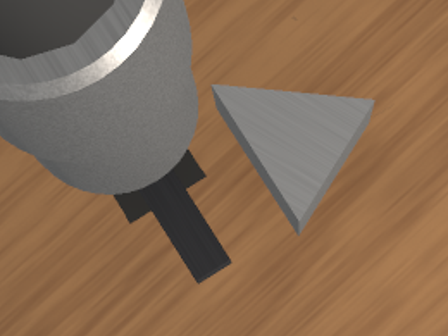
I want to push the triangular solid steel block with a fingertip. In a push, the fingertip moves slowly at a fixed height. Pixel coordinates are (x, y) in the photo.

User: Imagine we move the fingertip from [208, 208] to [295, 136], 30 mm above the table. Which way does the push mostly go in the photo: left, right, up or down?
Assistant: right

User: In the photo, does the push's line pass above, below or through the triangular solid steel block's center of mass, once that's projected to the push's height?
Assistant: Through it

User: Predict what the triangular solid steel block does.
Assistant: It slides along with almost no turn.
